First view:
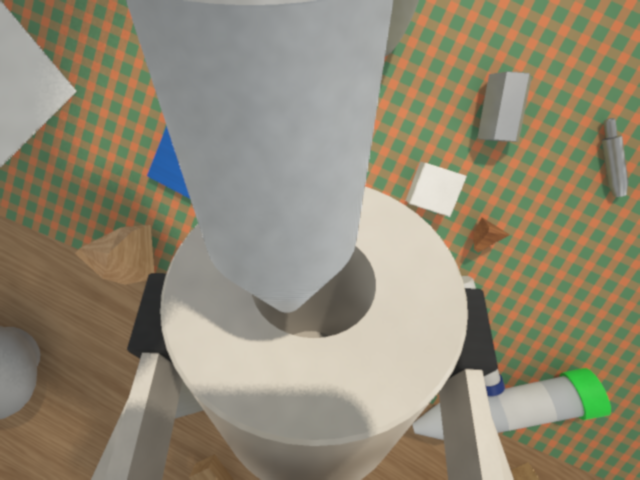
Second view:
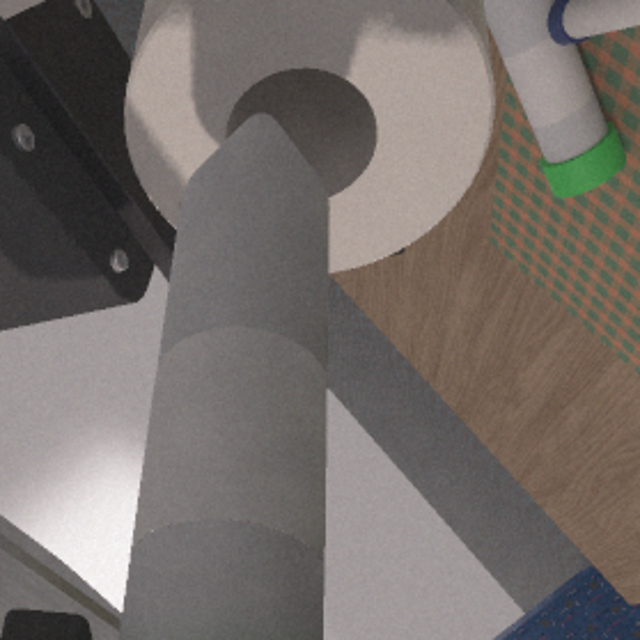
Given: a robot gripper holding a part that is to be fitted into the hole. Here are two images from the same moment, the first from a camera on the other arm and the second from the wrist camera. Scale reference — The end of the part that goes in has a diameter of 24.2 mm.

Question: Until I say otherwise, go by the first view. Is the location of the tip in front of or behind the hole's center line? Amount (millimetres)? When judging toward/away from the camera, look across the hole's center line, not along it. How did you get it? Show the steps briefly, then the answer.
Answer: The first view: tip at (287, 299), hole at (313, 279)
The second view: tip at (261, 129), hole at (300, 140)
Let g be the gap along the axis, d the offset away from the first view's camera, and s the offset to the right in the first view
s ≈ -5.5 mm
In the first view it looks -4.2 mm out along the axis: 0.55 g + 0.84 d + 0.05 s = -4.2
In the second view it looks -1.7 mm out along the axis: 0.58 g - 0.41 d + 0.7 s = -1.7
Solving: g = 0.3 mm, d = -4.9 mm
So: In front, 4.9 mm
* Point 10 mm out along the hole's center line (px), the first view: (314, 250)
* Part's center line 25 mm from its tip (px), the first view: (281, 215)
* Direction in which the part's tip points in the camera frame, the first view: [-0.01, 0.65, 0.76]
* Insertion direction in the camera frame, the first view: [-0.02, 0.64, 0.77]
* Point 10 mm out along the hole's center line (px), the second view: (298, 177)
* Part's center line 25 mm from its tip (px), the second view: (253, 226)
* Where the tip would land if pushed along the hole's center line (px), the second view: (261, 128)
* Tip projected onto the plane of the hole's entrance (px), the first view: (287, 299)
